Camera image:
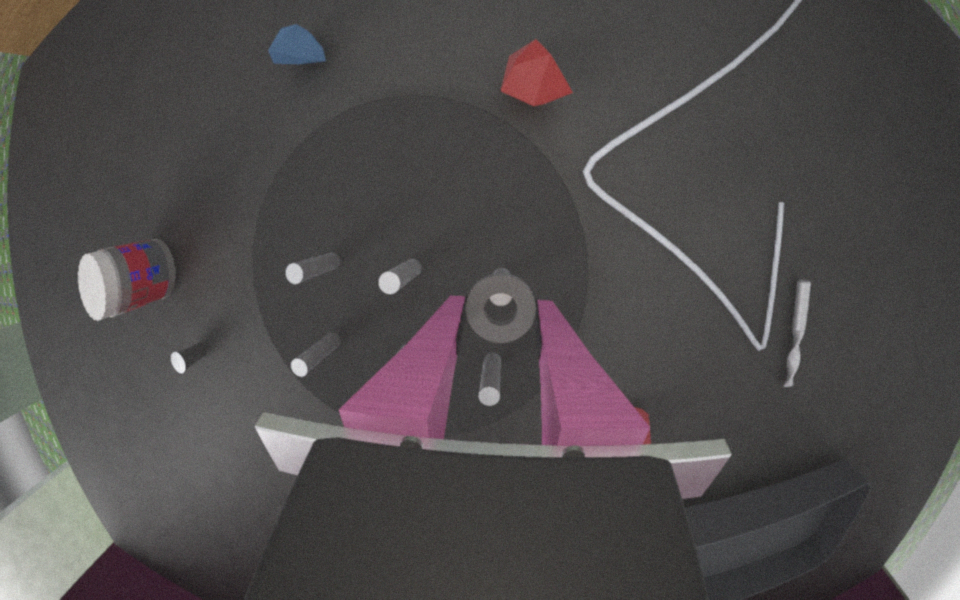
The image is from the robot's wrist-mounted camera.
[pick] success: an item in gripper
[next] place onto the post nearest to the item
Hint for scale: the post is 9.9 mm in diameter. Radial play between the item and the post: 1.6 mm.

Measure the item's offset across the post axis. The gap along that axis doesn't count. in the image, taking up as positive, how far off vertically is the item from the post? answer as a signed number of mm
-3 mm
